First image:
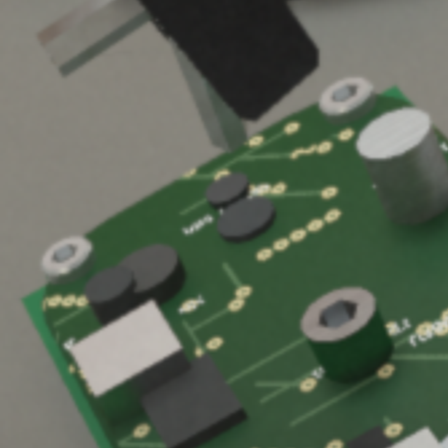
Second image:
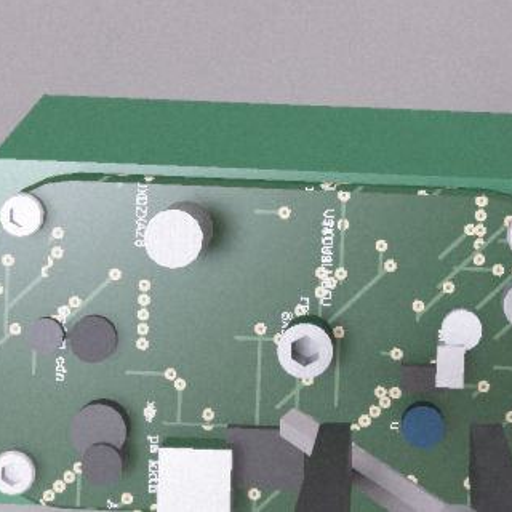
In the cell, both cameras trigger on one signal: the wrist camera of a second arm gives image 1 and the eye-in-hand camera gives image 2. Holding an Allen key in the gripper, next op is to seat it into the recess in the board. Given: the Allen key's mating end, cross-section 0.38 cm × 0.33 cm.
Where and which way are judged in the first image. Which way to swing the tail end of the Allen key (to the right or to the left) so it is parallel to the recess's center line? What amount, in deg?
left, 2°
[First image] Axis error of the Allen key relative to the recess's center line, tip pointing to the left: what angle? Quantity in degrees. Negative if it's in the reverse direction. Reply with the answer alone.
2
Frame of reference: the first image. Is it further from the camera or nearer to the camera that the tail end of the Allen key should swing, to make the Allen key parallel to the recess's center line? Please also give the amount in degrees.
further, 35°
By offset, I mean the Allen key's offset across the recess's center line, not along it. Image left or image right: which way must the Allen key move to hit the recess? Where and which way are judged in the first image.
Image right
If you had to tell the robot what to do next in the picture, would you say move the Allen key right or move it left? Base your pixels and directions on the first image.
I'd say move it right.
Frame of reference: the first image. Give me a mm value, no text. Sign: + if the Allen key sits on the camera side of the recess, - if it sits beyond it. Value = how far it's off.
0.8
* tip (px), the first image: (230, 133)
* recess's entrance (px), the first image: (337, 314)
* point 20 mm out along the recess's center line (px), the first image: (261, 148)
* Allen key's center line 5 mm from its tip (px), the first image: (221, 111)
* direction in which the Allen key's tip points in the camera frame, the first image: [0.22, 0.20, 0.95]
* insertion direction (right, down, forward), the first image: [0.42, 0.66, 0.62]
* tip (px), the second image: (292, 423)
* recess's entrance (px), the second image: (305, 351)
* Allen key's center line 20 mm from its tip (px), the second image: (393, 490)
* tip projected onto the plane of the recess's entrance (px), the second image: (308, 366)
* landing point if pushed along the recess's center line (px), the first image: (321, 327)
